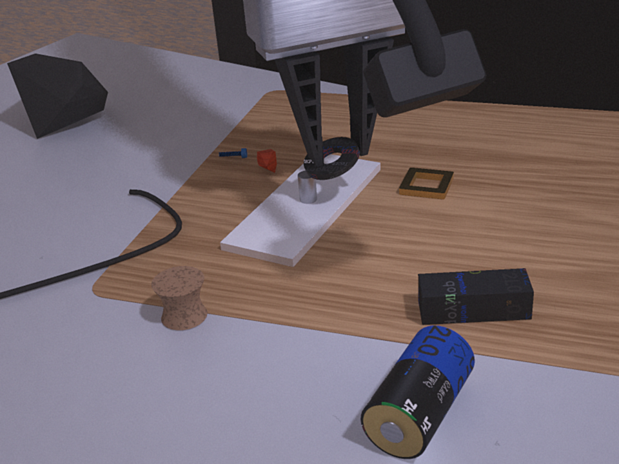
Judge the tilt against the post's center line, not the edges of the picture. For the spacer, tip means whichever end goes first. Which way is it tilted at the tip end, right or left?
right

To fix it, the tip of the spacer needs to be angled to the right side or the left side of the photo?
It needs to be angled to the left side.

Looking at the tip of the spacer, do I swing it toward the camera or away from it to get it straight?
Toward

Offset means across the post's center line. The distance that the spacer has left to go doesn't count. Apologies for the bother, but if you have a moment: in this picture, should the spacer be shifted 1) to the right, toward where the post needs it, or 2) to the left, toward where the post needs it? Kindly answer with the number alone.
2
